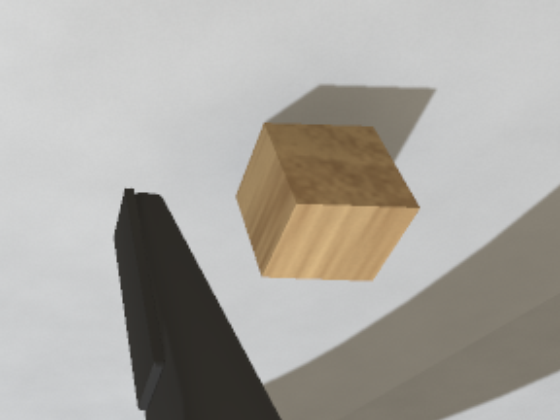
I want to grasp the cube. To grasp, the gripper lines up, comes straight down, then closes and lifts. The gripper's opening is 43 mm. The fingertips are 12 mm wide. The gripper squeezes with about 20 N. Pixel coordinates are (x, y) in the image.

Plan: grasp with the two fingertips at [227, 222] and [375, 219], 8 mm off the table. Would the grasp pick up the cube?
Yes
